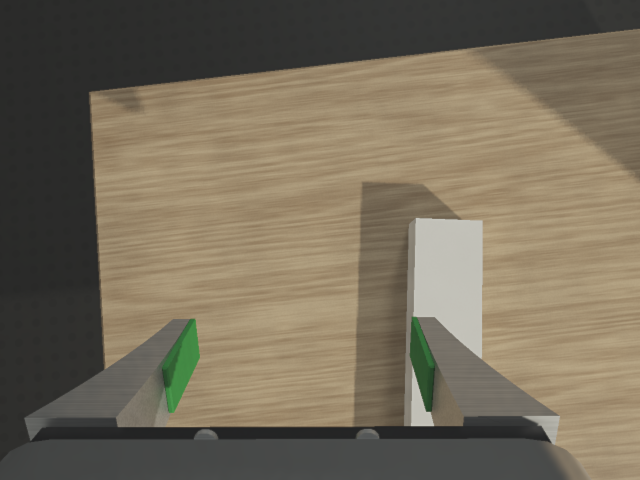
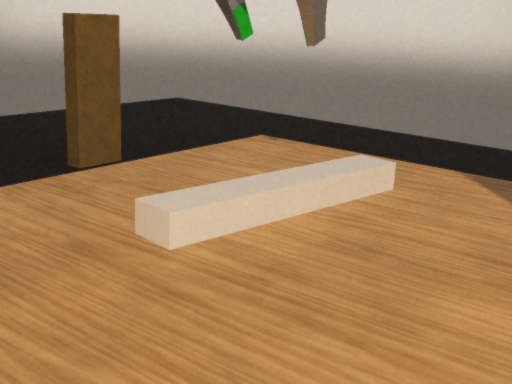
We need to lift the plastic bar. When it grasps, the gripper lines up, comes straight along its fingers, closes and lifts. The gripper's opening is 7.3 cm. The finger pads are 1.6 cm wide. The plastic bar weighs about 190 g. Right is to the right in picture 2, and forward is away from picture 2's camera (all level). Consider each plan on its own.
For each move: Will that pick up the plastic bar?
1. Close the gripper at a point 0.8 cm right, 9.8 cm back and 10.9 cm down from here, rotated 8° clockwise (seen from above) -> Yes.
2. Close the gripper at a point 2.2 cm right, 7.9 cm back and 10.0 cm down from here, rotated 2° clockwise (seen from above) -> Yes.
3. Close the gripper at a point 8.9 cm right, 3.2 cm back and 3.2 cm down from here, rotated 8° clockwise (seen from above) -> No.
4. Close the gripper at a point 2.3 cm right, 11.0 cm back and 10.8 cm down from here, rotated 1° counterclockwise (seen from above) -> No.
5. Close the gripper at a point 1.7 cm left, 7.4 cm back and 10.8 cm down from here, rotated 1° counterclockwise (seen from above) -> No.
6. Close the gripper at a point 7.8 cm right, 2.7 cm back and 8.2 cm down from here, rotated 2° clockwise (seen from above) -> No.
